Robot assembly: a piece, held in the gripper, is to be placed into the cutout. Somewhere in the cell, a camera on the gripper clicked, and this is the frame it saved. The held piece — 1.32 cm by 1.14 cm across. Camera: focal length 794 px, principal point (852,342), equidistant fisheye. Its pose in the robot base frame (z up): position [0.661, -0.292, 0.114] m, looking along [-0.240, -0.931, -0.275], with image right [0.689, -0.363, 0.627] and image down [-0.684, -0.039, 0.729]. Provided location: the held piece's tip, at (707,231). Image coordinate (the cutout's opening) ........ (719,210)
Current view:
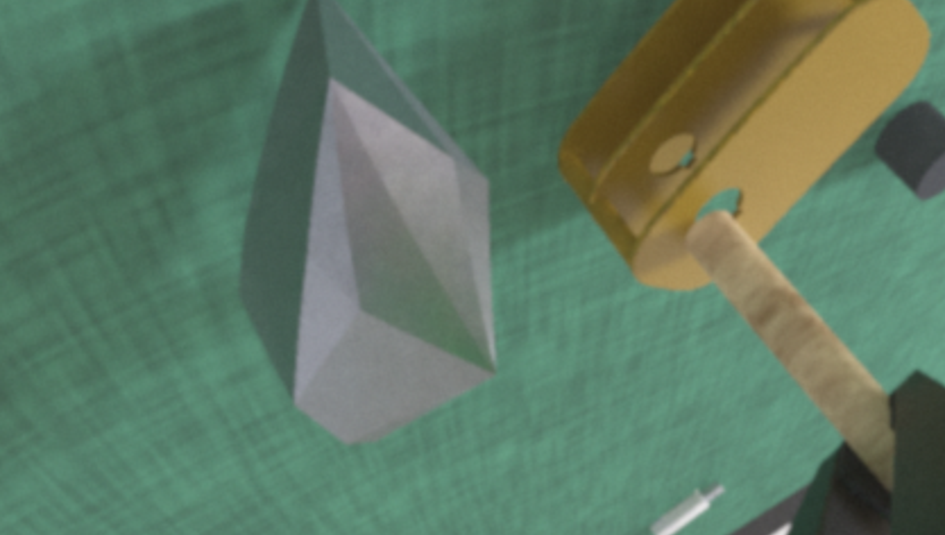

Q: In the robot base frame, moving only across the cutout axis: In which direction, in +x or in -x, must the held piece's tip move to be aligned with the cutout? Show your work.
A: Move right ≈ 4.7 mm, along [0.96, -0.28, 0.00]
Move away from the camera ≈ -3.1 mm, along [-0.28, -0.96, 0.00]
x: 4.7 × 0.96 + -3.1 × -0.28 = 5.4 mm
Answer: +x
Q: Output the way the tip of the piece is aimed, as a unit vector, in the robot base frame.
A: [-0.02, -0.02, -1.00]
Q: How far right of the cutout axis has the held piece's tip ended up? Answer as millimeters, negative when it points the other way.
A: -4.7
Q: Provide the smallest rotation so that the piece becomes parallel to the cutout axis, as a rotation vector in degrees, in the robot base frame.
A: [1, -1, 0]
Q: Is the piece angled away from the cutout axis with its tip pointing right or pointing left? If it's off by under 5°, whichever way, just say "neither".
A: neither
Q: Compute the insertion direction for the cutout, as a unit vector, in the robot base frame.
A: [0.00, 0.00, -1.00]
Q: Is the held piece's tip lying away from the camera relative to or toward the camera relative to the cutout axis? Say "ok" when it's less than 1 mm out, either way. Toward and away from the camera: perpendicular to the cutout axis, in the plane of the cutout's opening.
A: Away
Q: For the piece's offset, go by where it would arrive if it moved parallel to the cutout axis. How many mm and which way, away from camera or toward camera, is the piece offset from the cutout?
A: 3.1 mm away from the camera.
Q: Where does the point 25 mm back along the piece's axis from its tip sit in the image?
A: (779,315)
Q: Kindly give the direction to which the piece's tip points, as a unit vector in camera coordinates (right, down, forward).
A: [-0.63, -0.71, 0.30]
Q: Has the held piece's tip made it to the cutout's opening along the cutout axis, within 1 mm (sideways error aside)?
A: Yes
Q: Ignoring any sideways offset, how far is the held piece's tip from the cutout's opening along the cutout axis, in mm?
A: 0.3 mm
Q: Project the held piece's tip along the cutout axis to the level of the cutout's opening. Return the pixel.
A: (706,230)
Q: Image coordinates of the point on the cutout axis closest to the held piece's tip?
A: (720,211)
